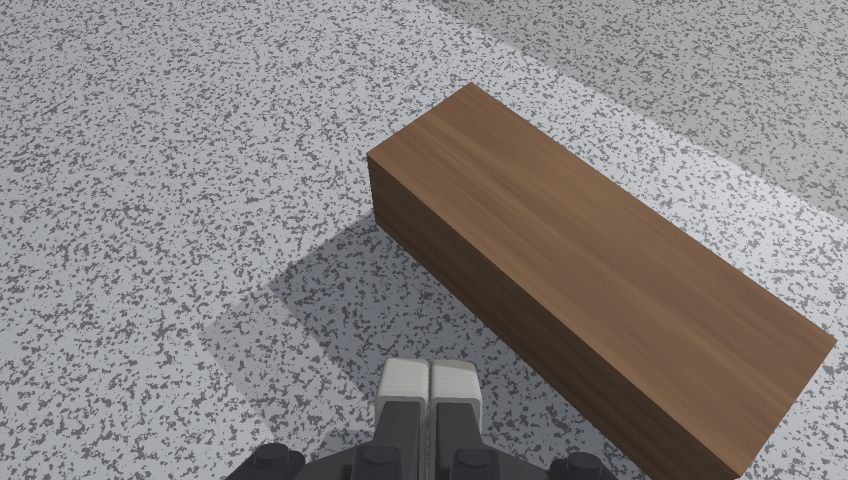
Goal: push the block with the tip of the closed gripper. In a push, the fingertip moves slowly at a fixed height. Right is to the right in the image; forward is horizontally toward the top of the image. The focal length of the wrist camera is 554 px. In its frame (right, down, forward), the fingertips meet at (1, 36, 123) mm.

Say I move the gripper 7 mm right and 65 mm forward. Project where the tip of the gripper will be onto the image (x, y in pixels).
(453, 175)

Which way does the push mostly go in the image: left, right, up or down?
up

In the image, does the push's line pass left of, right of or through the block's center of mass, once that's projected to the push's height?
Left of it

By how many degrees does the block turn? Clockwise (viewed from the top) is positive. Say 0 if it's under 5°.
29
